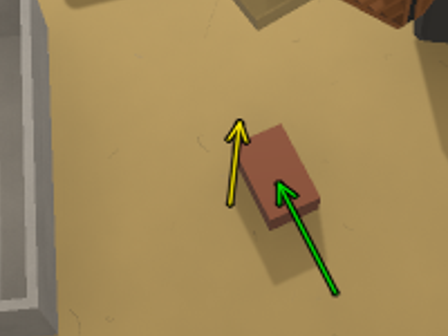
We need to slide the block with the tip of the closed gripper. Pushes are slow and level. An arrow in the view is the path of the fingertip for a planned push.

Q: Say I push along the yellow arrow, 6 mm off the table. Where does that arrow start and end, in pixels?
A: From (230, 204) to (239, 122)

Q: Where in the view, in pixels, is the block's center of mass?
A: (275, 176)

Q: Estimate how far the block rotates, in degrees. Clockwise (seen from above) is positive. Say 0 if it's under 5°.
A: 26
